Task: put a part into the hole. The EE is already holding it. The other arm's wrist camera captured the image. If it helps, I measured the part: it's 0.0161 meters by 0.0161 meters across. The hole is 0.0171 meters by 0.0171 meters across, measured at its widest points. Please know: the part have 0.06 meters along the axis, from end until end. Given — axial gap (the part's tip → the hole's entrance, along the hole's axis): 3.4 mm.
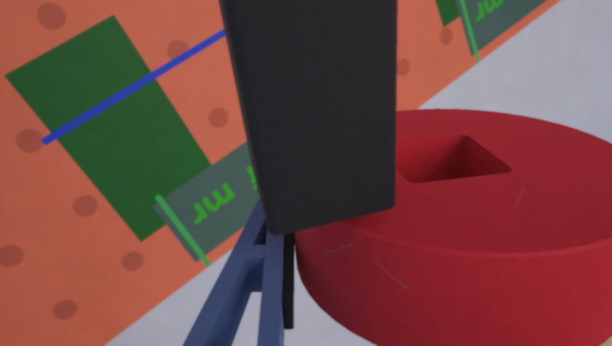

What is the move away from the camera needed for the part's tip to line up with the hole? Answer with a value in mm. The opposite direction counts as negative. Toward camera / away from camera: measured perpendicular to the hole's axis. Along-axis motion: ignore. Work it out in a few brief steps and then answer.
Leading end at [319, 186], hole at [440, 156]
Gap along the axis ≈ 3.4 mm
Pushed straight in, it lands at [320, 208]
Its miss has a component of 54.2 px towards the camera
Scale that way ≈ 2.86 px/mm
Offset = 54.2 / 2.86 = 19.0 mm
Final answer: 19.0
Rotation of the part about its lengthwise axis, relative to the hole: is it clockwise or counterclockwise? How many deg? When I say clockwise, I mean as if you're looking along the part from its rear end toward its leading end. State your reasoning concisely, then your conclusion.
Across its leading end, its midline runs from [263, 199] to [372, 174]
Matched to the hole, that would run from [263, 196] to [373, 176]
So it's rolled about 4° counterclockwise
Final answer: 4° counterclockwise
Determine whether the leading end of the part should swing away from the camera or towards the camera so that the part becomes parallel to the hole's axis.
towards
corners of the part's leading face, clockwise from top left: [255, 167], [355, 146], [393, 208], [273, 236]
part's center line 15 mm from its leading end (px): [308, 84]
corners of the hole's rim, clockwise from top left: [376, 143], [466, 134], [516, 171], [408, 184]
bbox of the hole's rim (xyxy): [376, 134, 516, 184]
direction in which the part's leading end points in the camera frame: [0.10, 0.81, 0.58]
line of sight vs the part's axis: 52°
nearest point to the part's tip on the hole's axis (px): [442, 137]
